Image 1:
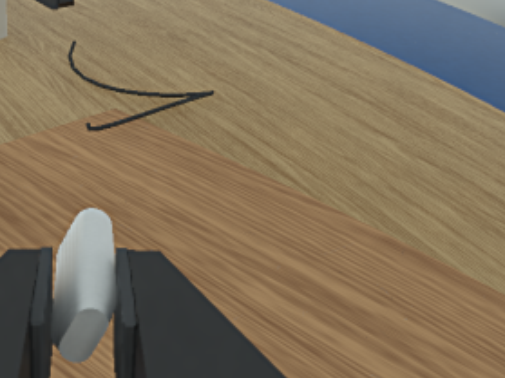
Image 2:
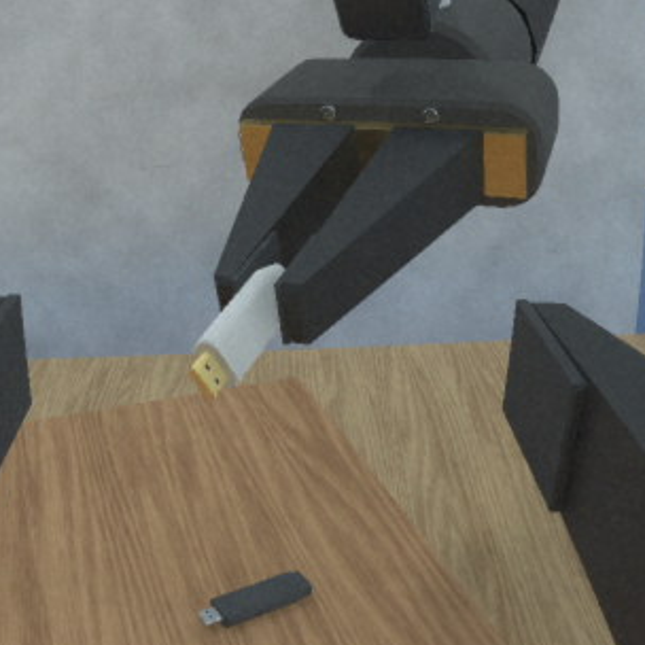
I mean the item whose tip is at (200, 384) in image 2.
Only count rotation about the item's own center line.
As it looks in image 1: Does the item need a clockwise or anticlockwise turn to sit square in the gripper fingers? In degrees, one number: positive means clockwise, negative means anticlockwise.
-27.4
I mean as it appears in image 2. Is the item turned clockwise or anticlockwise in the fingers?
anticlockwise
